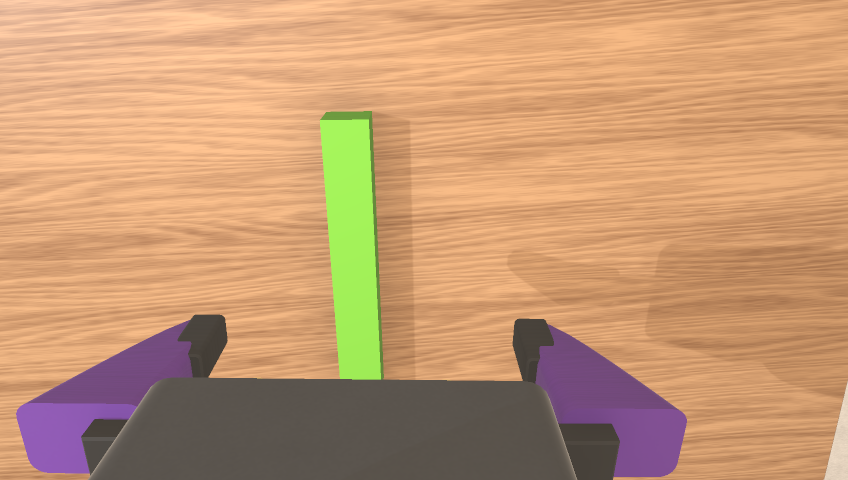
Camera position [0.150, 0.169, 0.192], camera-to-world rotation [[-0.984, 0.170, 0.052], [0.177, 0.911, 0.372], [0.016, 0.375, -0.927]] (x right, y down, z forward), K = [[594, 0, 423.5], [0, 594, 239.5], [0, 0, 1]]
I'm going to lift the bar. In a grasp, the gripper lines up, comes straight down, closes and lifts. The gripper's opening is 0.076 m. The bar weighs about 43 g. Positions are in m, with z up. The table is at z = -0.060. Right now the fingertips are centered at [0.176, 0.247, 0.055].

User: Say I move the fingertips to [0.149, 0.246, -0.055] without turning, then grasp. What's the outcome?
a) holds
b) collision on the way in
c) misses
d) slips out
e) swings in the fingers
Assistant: b
